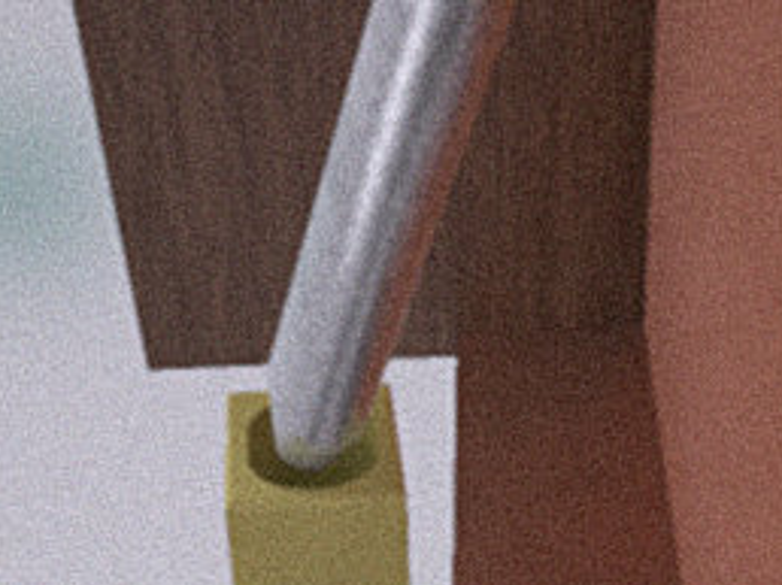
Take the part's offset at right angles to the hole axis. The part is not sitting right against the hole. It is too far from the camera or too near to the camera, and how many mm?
Too near to the camera, by 2.4 mm.
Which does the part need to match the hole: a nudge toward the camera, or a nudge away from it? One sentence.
It needs a nudge away from the camera.
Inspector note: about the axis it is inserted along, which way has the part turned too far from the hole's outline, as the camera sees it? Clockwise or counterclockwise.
counterclockwise
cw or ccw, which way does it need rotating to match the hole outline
cw
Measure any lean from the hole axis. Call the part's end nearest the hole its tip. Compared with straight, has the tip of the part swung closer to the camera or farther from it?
farther
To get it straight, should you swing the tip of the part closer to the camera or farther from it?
closer
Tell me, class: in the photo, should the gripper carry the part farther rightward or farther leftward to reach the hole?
It should carry it farther rightward.
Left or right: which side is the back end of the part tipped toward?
Right
